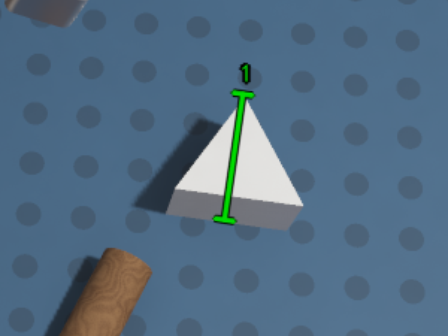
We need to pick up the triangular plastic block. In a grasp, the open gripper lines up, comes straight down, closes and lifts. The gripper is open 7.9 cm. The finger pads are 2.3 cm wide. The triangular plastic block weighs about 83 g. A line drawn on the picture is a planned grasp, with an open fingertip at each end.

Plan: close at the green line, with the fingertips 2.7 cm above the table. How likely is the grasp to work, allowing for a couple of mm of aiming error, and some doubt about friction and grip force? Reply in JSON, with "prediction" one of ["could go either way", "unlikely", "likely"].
{"prediction": "likely"}
